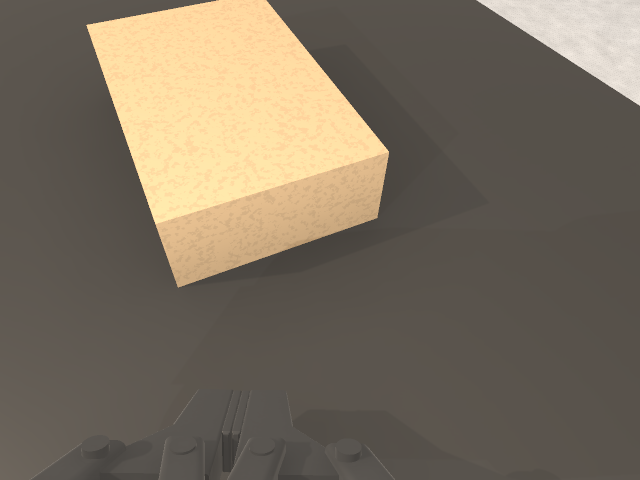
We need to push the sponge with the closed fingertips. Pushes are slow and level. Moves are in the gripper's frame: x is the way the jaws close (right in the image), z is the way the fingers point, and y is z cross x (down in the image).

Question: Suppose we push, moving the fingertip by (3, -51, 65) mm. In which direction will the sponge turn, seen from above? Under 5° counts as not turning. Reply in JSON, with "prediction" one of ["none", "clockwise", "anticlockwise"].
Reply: {"prediction": "anticlockwise"}

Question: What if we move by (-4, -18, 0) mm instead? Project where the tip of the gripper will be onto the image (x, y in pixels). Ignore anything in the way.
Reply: (221, 332)
